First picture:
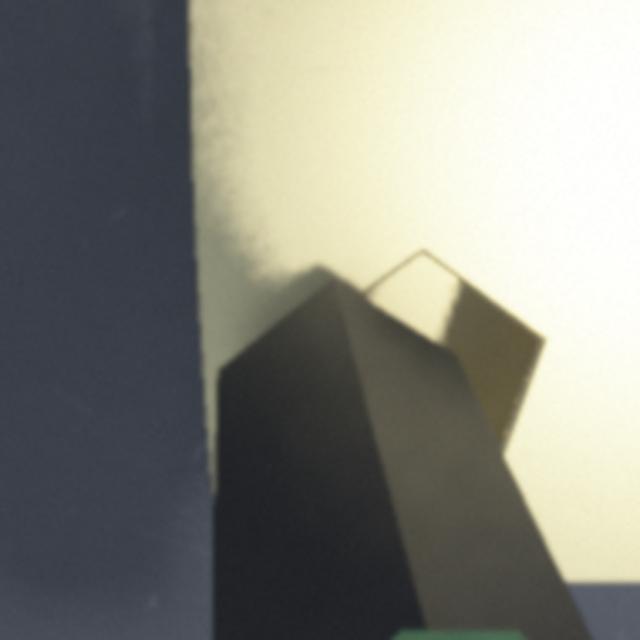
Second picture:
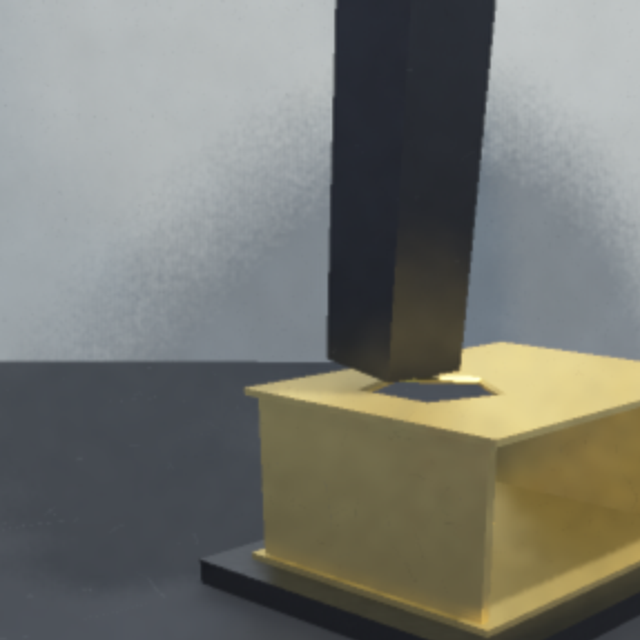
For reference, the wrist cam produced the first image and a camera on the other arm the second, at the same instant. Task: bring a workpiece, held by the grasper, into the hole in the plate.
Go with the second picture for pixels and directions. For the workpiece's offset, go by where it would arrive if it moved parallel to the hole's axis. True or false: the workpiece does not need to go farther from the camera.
True

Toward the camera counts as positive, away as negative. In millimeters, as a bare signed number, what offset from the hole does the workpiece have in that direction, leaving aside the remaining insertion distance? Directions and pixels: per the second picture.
-7.9

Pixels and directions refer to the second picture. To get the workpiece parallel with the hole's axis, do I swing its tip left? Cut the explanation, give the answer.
no

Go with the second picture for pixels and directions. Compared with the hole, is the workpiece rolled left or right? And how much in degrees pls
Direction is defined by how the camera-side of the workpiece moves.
1° right

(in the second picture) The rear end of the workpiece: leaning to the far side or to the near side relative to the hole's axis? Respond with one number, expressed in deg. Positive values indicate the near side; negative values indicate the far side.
11

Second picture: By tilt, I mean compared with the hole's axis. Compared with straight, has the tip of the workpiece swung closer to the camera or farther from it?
farther

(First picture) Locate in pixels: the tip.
(338, 396)

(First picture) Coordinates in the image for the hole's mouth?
(422, 377)

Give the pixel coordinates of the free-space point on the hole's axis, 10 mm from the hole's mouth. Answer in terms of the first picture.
(421, 395)

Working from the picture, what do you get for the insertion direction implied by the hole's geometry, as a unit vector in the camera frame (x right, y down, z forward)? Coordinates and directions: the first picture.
[-0.02, -0.36, 0.93]

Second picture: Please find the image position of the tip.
(395, 357)

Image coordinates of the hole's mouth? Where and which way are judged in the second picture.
(433, 387)

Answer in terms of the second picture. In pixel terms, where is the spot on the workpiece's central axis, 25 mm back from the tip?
(400, 269)

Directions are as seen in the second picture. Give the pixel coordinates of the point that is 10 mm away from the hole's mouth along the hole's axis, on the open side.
(434, 351)

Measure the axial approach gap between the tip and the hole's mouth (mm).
6.9

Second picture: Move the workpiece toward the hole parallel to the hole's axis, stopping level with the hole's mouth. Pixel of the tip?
(394, 381)

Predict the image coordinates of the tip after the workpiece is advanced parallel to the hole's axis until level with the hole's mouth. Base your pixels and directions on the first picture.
(341, 383)

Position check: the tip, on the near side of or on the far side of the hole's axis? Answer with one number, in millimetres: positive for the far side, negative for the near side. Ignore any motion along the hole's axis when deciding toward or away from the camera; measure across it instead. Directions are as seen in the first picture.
3.3

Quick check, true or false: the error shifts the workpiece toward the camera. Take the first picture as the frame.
False
